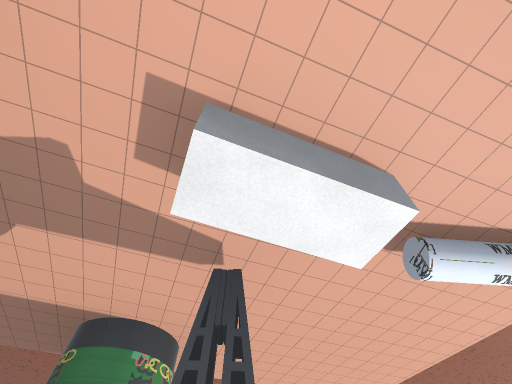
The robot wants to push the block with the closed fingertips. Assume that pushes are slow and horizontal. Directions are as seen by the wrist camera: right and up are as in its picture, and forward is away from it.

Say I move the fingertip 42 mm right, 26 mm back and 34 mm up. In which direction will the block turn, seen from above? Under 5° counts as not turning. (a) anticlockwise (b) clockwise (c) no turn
a
